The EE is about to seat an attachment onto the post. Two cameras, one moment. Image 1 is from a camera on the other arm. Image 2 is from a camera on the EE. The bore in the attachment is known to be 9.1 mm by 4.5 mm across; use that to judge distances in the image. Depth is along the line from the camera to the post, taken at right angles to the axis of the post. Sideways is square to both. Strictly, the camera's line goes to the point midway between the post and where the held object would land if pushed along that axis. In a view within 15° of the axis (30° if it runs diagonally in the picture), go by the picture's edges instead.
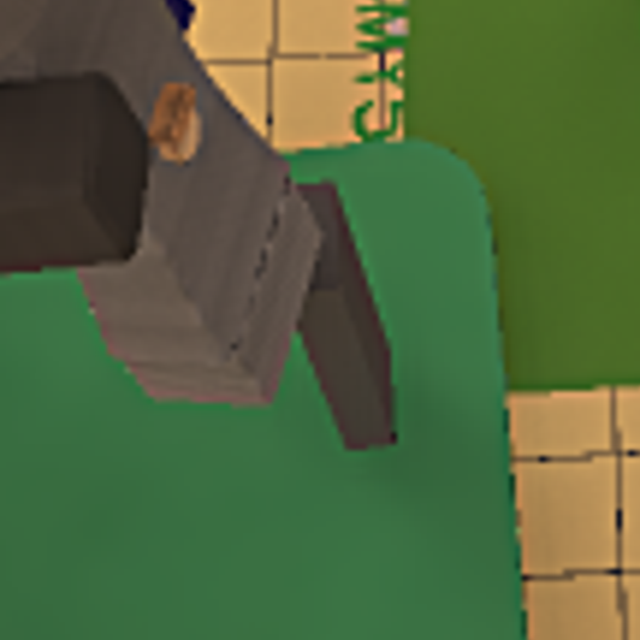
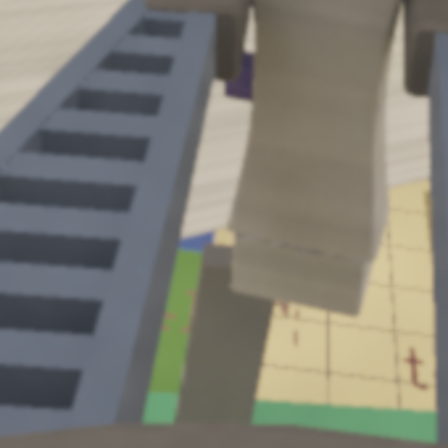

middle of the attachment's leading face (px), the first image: (237, 314)
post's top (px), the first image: (308, 237)
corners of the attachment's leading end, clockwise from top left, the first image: (202, 223), (325, 231), (273, 409), (145, 399)
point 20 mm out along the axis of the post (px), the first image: (259, 104)
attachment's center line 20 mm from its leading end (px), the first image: (140, 161)
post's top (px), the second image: (242, 257)
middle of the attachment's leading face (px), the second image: (304, 274)
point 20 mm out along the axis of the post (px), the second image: (270, 103)
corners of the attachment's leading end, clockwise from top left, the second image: (254, 230), (376, 256), (358, 320), (229, 292)
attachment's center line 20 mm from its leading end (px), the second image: (317, 129)
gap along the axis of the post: 2 mm
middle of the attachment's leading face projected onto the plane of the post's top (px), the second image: (301, 291)
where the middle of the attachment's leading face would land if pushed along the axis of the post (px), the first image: (243, 327)
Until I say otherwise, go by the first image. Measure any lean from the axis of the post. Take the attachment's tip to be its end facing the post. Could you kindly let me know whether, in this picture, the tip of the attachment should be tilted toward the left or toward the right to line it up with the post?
The tip should be tilted toward the left.
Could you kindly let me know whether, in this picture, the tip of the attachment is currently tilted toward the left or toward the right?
The tip is tilted toward the right.
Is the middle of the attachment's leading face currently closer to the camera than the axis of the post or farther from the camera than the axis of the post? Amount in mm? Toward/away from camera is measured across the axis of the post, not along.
5 mm closer
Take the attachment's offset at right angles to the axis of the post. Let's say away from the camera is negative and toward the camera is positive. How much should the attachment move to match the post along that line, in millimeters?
-5 mm
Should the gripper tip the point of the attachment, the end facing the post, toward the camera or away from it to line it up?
Away from it
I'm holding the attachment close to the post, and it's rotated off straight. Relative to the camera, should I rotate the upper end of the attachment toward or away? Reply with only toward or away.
toward
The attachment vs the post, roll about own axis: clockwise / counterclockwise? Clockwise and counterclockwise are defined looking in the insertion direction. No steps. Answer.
clockwise
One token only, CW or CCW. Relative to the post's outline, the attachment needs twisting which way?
CCW
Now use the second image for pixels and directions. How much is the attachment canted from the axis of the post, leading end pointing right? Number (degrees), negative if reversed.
+5
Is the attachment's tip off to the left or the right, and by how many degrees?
The right, 5°
